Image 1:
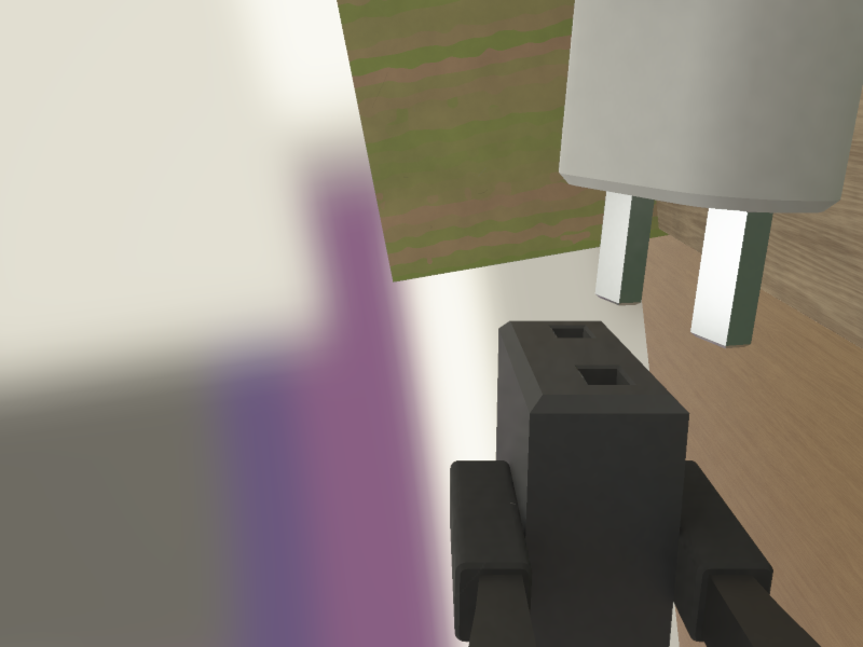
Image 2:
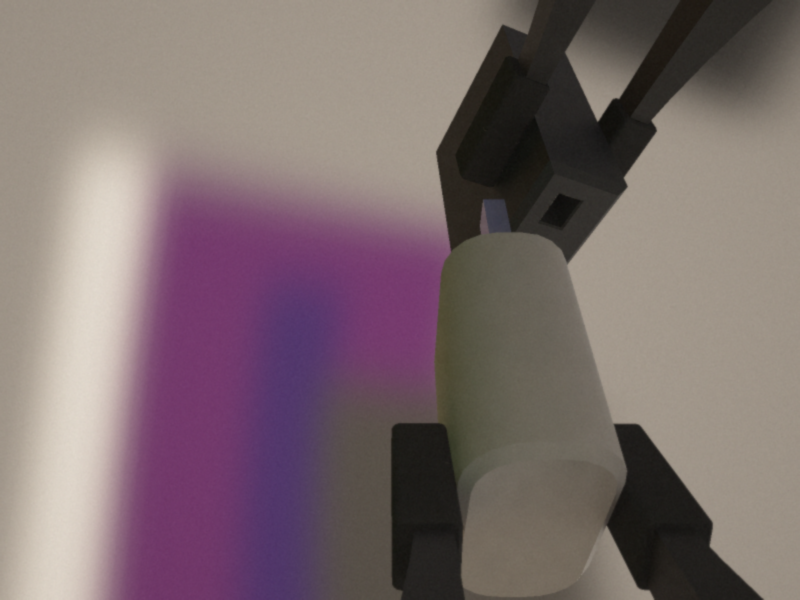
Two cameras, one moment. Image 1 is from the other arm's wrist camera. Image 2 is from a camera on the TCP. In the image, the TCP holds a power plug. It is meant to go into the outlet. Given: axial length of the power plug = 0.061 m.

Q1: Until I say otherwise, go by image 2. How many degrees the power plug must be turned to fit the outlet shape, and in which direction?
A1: 21° clockwise

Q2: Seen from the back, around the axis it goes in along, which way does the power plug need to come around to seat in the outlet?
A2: Clockwise

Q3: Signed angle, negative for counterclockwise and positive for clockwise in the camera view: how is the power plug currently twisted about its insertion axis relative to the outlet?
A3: -21°

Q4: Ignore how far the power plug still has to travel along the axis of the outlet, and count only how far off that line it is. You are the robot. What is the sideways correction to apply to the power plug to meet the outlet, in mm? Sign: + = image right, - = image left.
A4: +10 mm

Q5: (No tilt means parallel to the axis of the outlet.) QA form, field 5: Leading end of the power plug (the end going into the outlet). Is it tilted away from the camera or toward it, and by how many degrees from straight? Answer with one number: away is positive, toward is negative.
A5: 3°

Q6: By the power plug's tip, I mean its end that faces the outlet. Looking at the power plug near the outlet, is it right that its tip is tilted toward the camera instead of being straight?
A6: No

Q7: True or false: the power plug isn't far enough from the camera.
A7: True

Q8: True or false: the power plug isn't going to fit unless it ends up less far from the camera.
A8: False

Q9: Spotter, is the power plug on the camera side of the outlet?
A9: Yes
